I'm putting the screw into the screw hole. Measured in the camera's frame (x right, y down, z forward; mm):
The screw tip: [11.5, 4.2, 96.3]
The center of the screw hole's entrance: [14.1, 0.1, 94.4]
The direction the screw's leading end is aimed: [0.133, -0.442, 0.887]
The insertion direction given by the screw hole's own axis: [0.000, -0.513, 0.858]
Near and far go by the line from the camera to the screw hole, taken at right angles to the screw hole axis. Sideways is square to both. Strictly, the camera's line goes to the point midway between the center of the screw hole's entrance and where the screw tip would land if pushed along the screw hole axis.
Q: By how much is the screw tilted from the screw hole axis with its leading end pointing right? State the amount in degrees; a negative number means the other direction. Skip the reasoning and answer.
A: 6
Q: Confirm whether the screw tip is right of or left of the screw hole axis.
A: Left
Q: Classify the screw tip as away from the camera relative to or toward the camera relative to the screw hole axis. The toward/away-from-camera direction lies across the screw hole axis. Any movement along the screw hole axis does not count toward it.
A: Away
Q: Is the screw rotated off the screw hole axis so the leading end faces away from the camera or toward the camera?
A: Away
